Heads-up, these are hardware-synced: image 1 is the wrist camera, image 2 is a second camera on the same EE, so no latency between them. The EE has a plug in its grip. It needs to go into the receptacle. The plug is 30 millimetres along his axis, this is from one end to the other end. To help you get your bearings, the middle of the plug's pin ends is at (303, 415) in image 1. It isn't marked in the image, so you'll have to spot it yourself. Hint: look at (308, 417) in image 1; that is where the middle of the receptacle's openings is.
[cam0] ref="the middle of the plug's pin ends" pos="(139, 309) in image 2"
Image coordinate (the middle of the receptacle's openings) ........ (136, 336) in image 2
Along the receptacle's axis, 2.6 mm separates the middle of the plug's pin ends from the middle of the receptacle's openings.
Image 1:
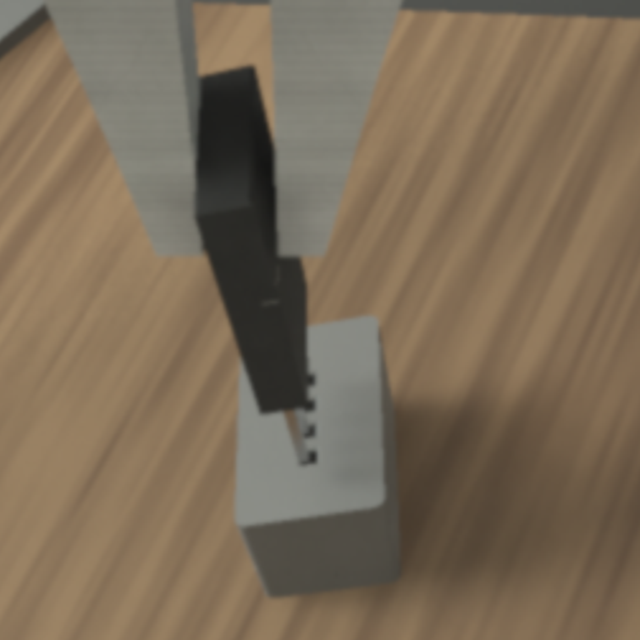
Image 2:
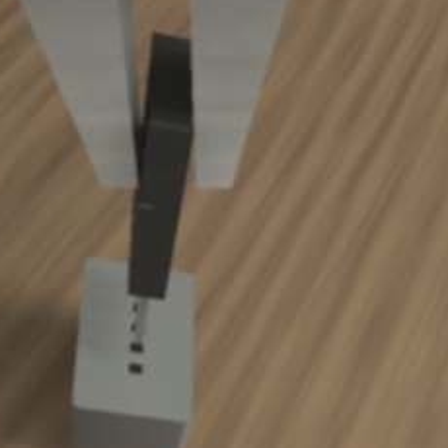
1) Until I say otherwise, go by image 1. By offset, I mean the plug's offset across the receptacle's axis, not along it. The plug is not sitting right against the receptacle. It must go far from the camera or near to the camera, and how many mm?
Far from the camera, by 2.2 mm.
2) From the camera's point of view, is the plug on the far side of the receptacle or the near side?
The near side
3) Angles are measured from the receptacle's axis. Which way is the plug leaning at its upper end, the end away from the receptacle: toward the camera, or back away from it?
Toward the camera
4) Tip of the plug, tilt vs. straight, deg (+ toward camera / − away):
-2°
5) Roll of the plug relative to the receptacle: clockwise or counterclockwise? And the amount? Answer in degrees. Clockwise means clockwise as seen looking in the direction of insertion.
0°
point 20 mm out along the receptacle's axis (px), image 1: (260, 247)
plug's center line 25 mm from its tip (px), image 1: (240, 192)
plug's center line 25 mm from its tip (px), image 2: (166, 125)
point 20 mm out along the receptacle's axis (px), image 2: (158, 209)
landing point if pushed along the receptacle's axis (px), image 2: (137, 323)
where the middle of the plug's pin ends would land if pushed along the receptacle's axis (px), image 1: (308, 433)
